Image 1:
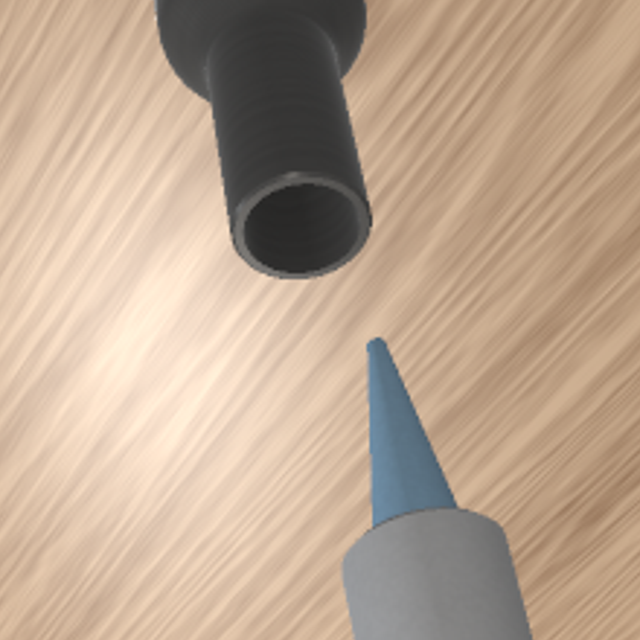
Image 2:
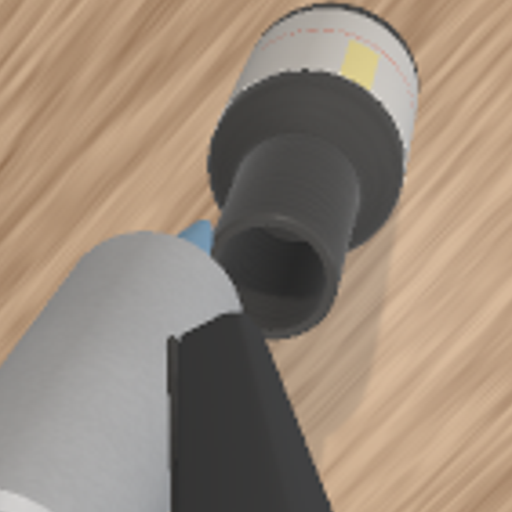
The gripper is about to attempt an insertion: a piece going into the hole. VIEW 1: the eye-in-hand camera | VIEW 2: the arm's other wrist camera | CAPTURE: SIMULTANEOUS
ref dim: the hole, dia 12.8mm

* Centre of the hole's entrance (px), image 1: (302, 229)
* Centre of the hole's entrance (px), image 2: (268, 279)
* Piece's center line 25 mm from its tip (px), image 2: (157, 307)
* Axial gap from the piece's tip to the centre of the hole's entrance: 9.4 mm
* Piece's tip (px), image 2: (203, 228)
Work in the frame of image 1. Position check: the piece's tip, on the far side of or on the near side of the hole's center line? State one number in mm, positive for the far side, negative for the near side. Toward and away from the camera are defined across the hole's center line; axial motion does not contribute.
9.7
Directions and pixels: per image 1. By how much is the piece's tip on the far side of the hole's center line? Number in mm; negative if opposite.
9.7
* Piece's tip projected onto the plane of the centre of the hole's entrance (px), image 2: (216, 197)
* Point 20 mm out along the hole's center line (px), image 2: (244, 355)
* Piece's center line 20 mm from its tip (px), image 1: (409, 491)
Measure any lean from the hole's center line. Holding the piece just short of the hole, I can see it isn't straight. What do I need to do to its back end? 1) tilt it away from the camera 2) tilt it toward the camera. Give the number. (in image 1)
2
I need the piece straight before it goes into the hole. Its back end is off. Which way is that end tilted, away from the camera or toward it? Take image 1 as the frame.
Away from the camera.
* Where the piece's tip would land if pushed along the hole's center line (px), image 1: (363, 283)
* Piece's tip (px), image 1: (376, 343)
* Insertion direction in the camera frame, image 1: [-0.18, -0.81, 0.56]
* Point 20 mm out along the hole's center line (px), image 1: (327, 364)
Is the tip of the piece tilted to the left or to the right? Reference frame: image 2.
The tip is tilted to the right.
